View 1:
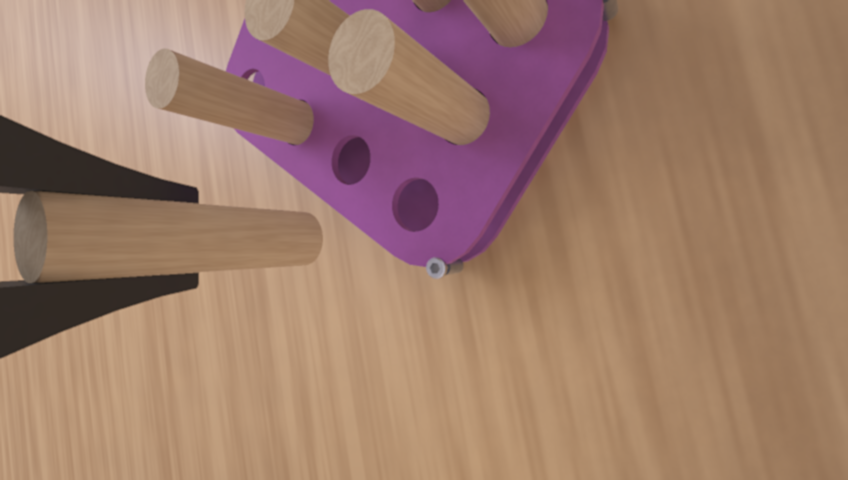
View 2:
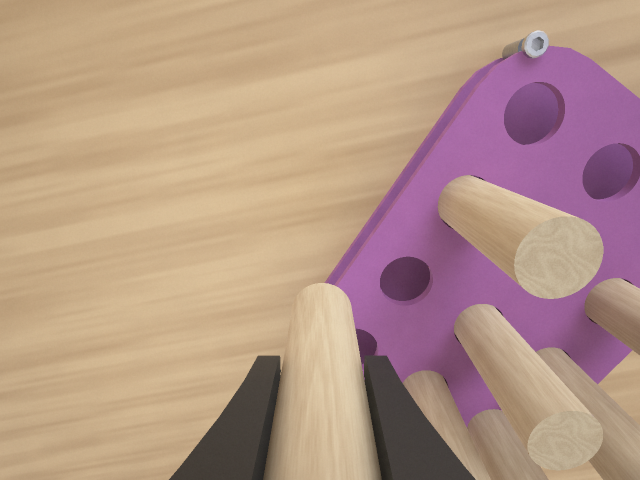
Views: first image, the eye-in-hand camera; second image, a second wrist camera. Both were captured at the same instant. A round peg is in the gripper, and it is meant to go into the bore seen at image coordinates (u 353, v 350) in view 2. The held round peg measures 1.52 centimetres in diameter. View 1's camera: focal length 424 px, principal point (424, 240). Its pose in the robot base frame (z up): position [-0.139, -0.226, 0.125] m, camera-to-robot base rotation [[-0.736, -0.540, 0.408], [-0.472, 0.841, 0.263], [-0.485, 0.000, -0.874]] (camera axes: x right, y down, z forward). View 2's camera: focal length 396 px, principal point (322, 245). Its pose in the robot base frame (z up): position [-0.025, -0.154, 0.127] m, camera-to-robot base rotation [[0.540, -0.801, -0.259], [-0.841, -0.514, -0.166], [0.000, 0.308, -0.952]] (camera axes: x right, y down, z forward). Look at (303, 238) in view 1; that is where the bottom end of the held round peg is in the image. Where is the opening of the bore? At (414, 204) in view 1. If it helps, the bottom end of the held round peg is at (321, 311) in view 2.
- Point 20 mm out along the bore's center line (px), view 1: (375, 199)
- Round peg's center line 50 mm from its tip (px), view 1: (93, 237)
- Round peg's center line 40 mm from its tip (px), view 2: (322, 420)
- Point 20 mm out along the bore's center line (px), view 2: (358, 391)
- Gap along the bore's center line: 20 mm
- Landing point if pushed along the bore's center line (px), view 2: (321, 279)
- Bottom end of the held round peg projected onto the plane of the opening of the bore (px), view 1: (349, 238)
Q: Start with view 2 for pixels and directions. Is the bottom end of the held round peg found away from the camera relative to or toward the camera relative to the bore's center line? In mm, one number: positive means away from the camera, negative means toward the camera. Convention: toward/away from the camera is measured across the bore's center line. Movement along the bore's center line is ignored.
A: -25
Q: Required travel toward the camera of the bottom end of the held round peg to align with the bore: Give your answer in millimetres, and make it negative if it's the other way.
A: -25
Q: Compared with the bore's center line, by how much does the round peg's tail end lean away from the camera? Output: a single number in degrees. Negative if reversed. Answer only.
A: -2
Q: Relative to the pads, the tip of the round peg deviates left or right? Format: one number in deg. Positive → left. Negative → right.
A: 0
